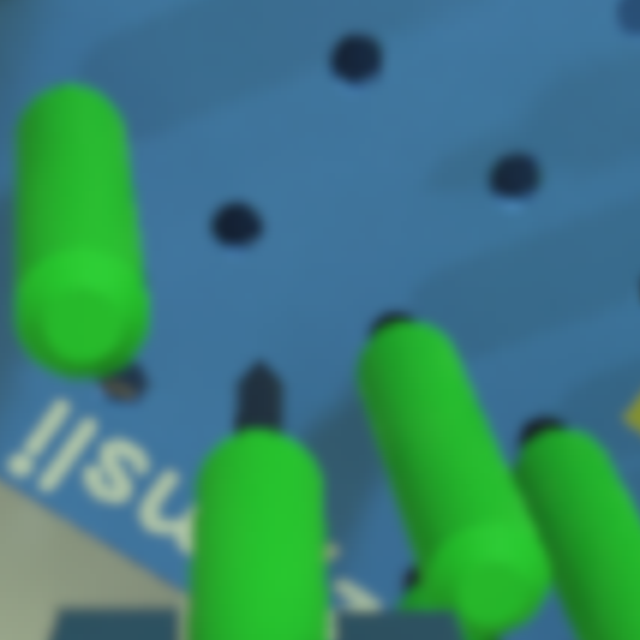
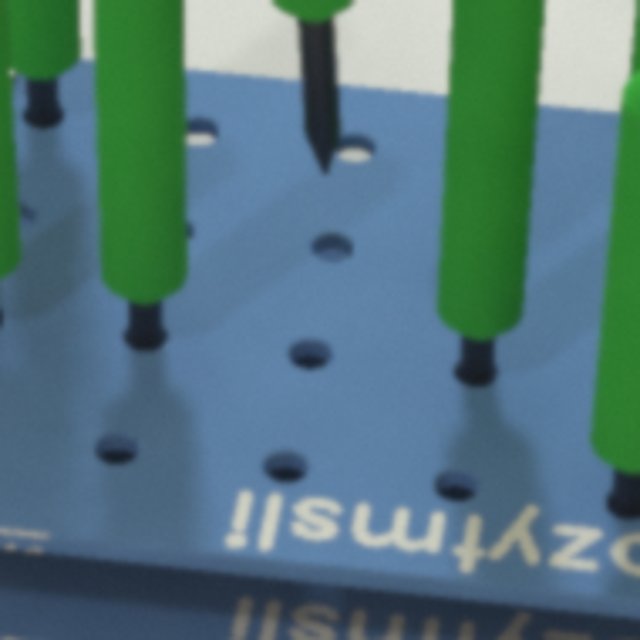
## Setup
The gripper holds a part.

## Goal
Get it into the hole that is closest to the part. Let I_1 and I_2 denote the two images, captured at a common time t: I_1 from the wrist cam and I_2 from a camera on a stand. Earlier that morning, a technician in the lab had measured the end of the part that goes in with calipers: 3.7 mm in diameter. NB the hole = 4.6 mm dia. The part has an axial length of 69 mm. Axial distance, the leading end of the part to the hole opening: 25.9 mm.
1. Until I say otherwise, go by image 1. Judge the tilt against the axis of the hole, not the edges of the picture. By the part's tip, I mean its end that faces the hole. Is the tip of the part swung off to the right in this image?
Yes.
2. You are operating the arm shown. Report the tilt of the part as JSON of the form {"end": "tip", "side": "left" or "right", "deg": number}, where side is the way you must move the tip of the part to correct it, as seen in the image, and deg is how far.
{"end": "tip", "side": "left", "deg": 5}
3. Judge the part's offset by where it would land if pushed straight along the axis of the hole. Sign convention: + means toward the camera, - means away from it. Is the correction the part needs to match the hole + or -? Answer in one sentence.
The correction is +.
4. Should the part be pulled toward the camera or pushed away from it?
pulled
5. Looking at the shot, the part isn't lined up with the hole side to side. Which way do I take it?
Right
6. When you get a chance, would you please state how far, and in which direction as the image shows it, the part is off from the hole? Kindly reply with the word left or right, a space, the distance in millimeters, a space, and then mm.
left 0.8 mm
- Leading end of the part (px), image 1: (259, 361)
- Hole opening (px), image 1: (236, 229)
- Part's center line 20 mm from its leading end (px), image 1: (259, 467)
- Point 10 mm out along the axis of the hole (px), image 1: (245, 265)
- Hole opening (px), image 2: (310, 353)
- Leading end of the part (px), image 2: (325, 174)
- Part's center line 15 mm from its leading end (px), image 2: (318, 59)
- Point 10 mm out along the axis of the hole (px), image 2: (311, 280)
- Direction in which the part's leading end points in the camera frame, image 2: [0.04, 0.61, 0.79]
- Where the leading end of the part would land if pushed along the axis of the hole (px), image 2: (320, 369)
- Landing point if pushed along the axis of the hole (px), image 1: (235, 258)
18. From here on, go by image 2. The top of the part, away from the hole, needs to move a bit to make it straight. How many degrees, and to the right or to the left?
4° to the right
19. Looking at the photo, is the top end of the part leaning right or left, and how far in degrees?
Left, 4°
